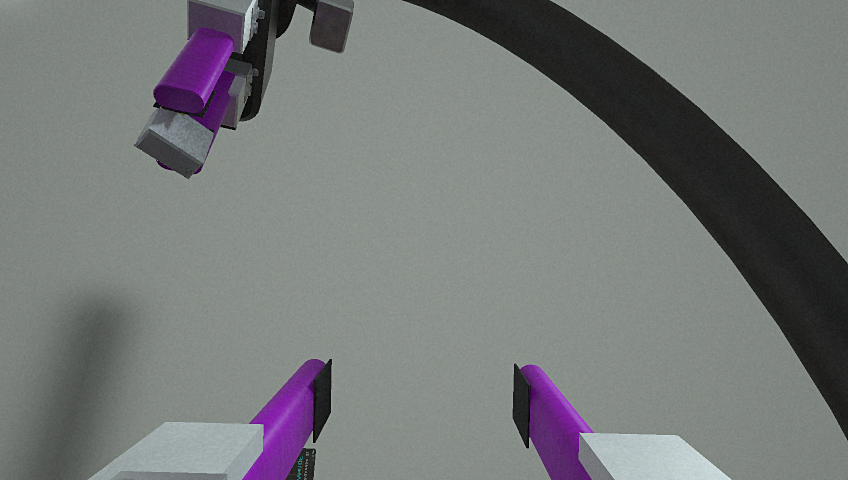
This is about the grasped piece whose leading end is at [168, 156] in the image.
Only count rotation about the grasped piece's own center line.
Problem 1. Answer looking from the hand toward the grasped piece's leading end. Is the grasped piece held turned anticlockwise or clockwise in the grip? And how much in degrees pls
31° anticlockwise
